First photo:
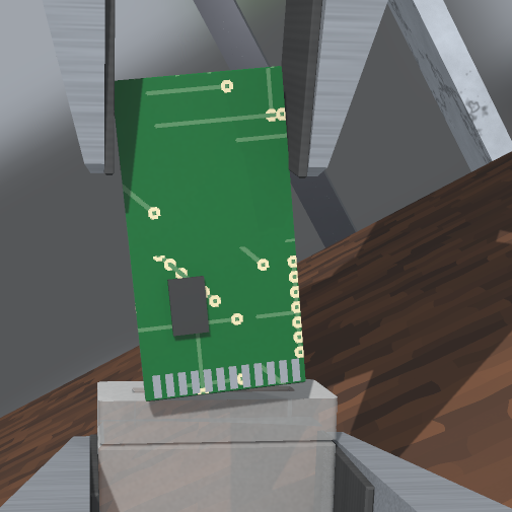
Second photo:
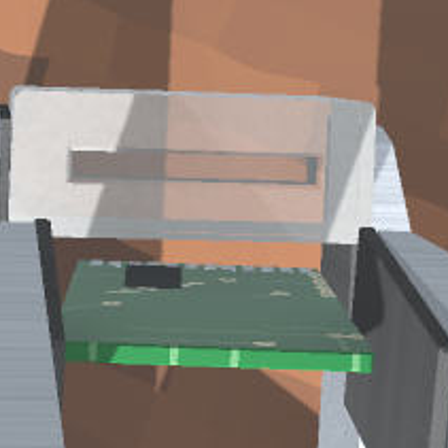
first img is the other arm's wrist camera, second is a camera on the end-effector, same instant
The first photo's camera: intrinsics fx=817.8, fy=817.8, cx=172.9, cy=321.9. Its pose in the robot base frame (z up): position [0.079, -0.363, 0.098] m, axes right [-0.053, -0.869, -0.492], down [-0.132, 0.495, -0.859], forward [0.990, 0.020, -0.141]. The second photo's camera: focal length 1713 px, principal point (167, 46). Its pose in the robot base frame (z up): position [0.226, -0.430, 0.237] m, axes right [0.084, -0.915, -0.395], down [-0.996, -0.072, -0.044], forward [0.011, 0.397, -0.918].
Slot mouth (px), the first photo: (213, 389)
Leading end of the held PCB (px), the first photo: (225, 391)
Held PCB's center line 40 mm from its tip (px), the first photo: (201, 132)
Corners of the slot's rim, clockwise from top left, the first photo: (134, 388), (288, 386), (292, 390), (135, 392)
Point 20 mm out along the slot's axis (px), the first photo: (215, 272)
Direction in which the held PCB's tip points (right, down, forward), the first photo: [0.10, 0.98, 0.16]
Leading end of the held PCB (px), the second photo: (197, 271)
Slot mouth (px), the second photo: (195, 168)
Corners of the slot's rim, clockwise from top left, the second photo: (71, 150), (318, 157), (317, 185), (70, 178)
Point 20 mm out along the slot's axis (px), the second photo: (223, 182)
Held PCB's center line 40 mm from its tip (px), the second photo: (208, 337)
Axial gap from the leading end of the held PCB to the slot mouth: 2.1 mm
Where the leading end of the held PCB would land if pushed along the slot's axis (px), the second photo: (194, 268)
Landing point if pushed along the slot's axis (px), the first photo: (225, 404)
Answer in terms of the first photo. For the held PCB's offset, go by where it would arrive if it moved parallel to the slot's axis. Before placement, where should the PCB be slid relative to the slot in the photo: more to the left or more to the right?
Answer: It should be slid more to the left.
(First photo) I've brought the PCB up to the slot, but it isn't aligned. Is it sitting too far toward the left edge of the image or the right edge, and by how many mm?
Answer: The right edge, 2.0 mm
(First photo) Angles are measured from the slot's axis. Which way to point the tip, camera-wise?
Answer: Toward the camera.
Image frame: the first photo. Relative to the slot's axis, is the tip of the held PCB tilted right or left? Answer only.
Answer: Right
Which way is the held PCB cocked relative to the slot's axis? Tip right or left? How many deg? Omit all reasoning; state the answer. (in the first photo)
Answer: Right, 6 degrees
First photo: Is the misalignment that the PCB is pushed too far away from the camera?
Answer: No
